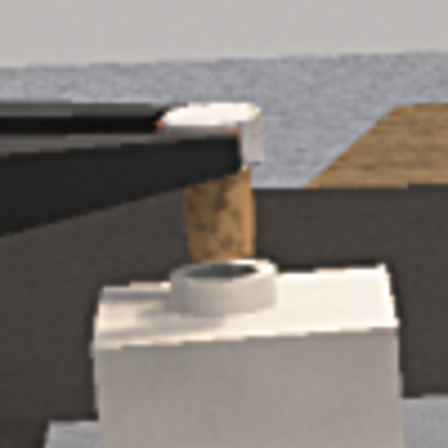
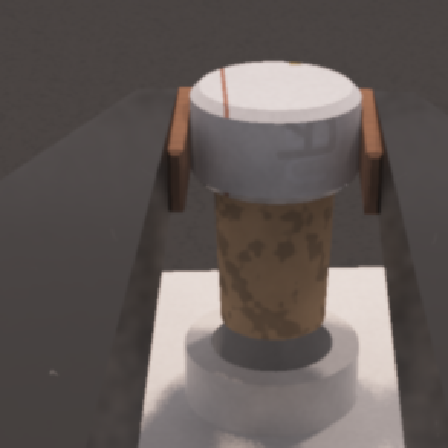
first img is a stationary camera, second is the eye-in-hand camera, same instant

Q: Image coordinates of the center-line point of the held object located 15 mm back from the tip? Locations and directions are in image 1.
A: (215, 175)
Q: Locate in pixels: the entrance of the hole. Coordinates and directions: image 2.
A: (271, 340)
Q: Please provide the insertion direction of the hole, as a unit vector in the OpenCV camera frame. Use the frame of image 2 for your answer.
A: [-0.01, 0.93, 0.36]
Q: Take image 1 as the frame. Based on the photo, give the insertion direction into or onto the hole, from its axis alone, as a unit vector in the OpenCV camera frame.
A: [0.08, 0.97, 0.25]
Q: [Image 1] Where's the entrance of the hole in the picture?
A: (222, 272)
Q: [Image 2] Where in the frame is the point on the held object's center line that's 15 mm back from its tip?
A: (274, 190)
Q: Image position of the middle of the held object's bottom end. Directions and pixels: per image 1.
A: (221, 255)
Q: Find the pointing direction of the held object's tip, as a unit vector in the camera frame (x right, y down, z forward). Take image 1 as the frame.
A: [0.08, 0.97, 0.25]
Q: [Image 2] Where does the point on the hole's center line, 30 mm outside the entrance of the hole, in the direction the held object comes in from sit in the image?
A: (274, 87)
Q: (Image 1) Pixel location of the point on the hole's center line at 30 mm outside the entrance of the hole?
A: (210, 112)
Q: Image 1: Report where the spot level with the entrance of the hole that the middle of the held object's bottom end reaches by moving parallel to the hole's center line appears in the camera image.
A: (223, 272)
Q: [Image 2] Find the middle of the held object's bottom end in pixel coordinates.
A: (272, 314)
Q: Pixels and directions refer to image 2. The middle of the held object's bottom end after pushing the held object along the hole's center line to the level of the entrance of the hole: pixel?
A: (272, 339)
